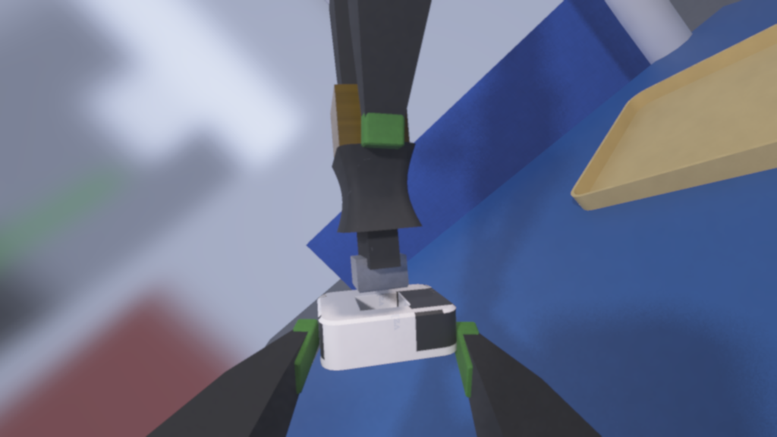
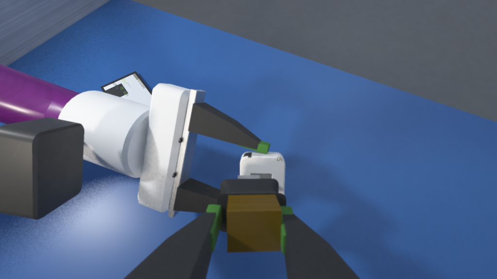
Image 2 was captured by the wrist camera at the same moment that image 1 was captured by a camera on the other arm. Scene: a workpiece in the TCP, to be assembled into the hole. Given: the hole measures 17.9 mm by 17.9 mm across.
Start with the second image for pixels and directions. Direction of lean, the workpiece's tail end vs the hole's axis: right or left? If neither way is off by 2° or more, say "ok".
right

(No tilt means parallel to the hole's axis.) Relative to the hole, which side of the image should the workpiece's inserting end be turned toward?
Right

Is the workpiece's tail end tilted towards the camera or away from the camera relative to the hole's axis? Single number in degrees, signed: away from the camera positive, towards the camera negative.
-2

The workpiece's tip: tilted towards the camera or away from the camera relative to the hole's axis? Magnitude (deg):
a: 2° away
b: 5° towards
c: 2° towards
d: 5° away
a

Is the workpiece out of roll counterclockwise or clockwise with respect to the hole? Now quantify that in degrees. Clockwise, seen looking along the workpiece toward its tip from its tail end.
0°

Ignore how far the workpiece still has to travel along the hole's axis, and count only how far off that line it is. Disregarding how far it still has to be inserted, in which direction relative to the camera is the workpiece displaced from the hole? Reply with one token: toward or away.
toward

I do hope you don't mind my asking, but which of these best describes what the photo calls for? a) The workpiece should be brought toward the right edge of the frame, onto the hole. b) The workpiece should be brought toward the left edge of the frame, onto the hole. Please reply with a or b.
a

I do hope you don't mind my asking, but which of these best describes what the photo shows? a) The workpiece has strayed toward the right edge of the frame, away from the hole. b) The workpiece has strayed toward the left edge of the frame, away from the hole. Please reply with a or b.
b
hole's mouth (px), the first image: (381, 300)
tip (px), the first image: (379, 286)
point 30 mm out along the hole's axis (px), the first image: (377, 222)
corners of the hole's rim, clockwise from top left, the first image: (355, 296), (398, 292), (410, 305), (361, 310)
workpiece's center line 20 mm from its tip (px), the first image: (374, 229)
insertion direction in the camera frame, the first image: [0.04, 1.00, 0.07]
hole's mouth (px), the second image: (261, 183)
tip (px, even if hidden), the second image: (248, 185)
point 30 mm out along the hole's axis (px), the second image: (261, 200)
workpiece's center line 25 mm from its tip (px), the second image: (250, 198)
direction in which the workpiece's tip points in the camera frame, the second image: [-0.05, -0.16, 0.99]
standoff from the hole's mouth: 0.008 m
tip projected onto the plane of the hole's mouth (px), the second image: (248, 181)
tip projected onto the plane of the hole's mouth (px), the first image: (380, 309)

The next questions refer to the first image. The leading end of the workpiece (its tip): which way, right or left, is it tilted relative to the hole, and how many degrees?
Right, 2°
